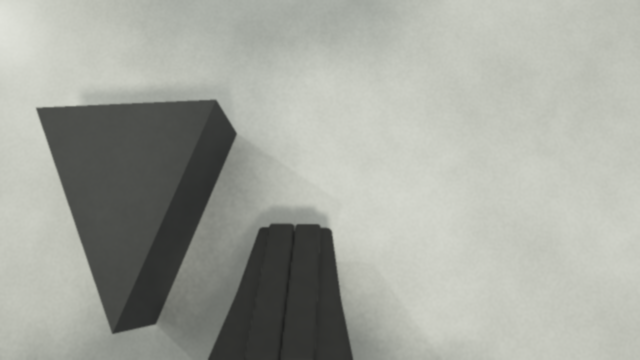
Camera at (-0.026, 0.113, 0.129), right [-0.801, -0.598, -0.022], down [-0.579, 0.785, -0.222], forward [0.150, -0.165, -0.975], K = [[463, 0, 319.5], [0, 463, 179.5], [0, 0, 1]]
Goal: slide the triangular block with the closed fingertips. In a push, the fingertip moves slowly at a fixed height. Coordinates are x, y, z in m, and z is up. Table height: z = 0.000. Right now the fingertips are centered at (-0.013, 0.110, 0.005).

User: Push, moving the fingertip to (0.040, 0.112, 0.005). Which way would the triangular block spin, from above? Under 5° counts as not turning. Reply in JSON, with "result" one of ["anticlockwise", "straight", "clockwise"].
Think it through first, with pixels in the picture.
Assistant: The push goes from (295, 245) to (143, 138).
In the picture, it goes mostly left.
The center of mass is at (143, 186). Projected to the push's height, it's at (153, 191).
The push's line passes above the center of mass.
Pushing left, above the center of mass, turns it counterclockwise.
Answer: {"result": "anticlockwise"}

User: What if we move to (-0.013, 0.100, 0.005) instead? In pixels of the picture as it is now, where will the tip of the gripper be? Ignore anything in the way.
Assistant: (317, 216)
